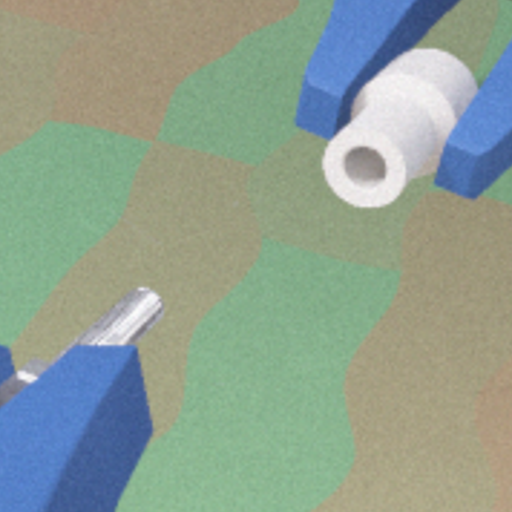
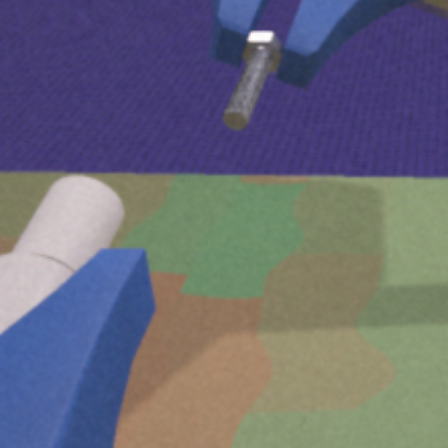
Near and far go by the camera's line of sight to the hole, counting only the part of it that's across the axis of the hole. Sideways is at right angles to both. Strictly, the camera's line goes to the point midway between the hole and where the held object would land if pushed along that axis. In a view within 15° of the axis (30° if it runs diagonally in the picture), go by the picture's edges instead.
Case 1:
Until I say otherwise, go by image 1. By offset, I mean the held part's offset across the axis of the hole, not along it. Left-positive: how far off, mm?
9.7 mm

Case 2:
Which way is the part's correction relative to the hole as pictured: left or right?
Right

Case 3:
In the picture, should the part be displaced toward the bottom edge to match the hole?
No

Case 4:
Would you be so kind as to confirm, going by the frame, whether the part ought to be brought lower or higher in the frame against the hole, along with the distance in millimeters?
Higher, 2.8 mm

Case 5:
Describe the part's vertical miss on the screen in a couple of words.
Too far down
